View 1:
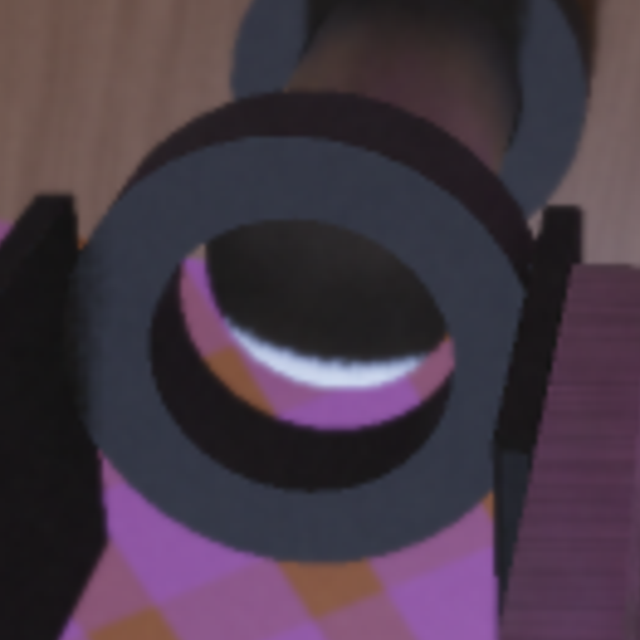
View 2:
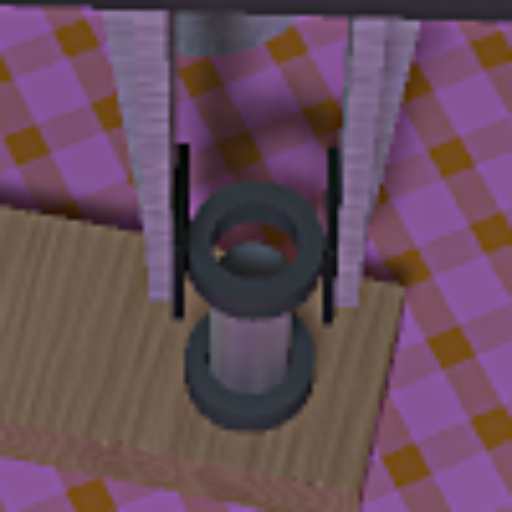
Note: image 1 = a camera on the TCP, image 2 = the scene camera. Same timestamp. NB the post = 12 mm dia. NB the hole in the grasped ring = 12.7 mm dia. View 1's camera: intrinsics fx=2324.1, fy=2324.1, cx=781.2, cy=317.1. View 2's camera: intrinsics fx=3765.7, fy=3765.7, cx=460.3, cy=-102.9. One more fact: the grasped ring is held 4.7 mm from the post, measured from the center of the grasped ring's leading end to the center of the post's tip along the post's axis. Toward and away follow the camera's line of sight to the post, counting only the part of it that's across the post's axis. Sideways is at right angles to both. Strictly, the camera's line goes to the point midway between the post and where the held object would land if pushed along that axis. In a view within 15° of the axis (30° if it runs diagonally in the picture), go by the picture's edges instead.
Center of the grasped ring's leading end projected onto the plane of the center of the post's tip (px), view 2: [254, 276]
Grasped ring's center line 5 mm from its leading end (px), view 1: [306, 348]
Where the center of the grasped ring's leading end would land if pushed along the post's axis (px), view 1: [343, 258]
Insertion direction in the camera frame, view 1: [-0.01, -0.41, 0.91]
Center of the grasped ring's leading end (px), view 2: [255, 261]
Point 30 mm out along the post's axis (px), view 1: [192, 616]
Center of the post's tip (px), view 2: [252, 279]
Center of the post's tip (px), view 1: [335, 269]
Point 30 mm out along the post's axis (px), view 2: [254, 178]
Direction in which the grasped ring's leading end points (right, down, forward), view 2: [-0.06, 0.56, 0.83]
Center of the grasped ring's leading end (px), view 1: [326, 300]
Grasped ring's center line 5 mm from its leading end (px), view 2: [255, 244]
